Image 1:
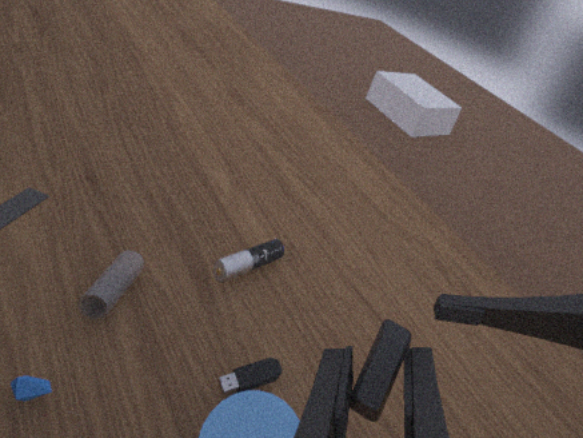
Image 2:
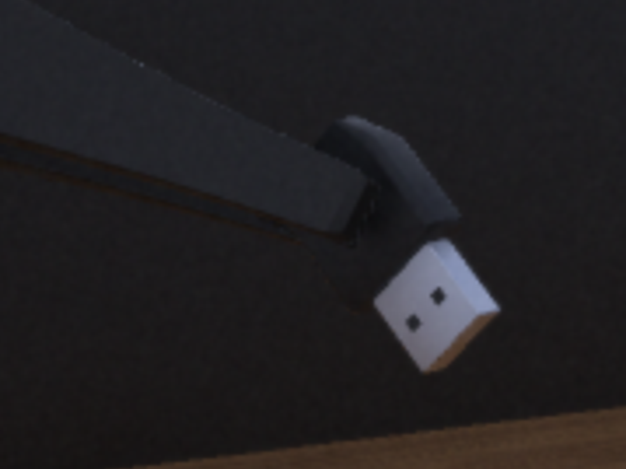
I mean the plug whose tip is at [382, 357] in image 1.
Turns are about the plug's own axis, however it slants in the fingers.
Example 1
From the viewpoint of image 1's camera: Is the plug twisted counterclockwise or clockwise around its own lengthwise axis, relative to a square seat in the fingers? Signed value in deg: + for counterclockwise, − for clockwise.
-27

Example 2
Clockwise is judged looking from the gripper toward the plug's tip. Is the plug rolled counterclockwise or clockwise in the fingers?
Clockwise

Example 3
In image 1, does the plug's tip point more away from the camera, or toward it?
Away

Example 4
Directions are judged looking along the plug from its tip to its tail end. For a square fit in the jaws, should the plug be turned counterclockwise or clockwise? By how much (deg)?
27° clockwise
